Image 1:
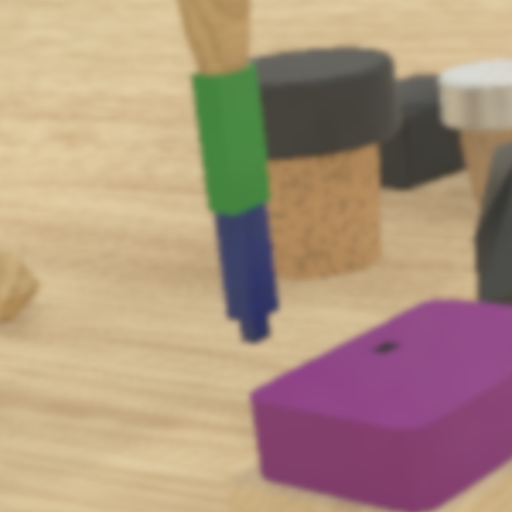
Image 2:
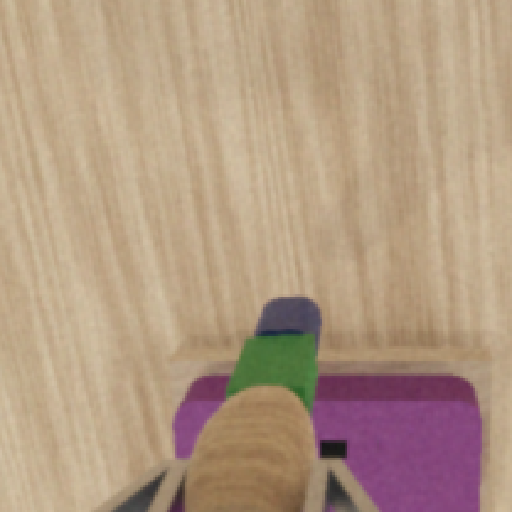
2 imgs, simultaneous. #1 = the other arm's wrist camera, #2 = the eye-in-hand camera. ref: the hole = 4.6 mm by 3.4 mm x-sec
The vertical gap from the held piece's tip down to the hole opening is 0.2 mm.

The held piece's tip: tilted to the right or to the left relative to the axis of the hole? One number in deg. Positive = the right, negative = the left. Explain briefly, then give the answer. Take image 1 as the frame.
Tip at [256, 339]
50 mm back along its center line: [219, 40]
If it were straight, that would be at [214, 40]
The difference has a component of 4.5 px to the right
At about 6.41 px/mm, that's 4.5 / 6.41 = 0.7 mm
Its tail end leans asin(0.7 / 50) = 1° that way, so its tip points to the left
=> -1
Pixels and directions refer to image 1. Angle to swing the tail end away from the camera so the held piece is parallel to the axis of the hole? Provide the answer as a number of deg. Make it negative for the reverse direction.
0
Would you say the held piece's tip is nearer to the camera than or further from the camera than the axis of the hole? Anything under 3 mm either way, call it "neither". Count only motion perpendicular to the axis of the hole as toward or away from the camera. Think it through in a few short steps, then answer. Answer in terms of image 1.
Image 1: tip at [256, 339], hole at [386, 347]
Image 2: tip at [293, 312], hole at [333, 449]
Let g be the gap along the axis, d the offset away from image 1's camera, and s the offset to the right in image 1
s ≈ -20.8 mm
In image 1 it looks 3.7 mm out along the axis: 0.94 g + 0.34 d + 0.01 s = 3.7
In image 2 it looks -20.4 mm out along the axis: 0.37 g - 0.72 d + 0.59 s = -20.4
Solving: g = 0.1 mm, d = 11.3 mm
=> further
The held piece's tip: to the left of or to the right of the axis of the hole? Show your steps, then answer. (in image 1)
Tip at [256, 339], hole at [386, 347]
Gap along the axis ≈ 0.2 mm
Pushed straight in, it lands at [256, 340]
Its miss has a component of 127.3 px to the left
Scale that way ≈ 6.11 px/mm
Offset = 127.3 / 6.11 = 20.8 mm
=> left
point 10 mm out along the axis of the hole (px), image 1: [379, 289]
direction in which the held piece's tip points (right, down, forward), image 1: [0.08, 0.94, 0.33]
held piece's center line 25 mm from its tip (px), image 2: [281, 359]
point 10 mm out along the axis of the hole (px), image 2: [330, 472]
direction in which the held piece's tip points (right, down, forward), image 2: [-0.01, -0.42, 0.91]
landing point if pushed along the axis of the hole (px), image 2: [293, 311]
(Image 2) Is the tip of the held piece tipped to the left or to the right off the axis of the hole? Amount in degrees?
1° left
